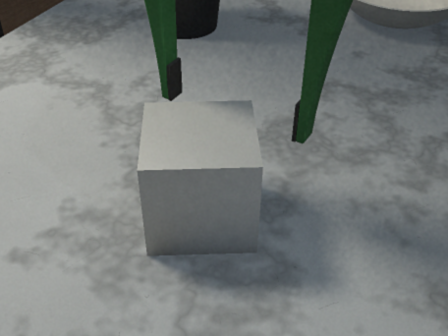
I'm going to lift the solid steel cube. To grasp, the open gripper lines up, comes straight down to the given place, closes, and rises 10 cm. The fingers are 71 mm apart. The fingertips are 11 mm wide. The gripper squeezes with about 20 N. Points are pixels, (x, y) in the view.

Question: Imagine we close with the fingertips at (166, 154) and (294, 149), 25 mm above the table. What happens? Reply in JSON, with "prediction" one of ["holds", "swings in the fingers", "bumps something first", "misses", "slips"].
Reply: {"prediction": "bumps something first"}
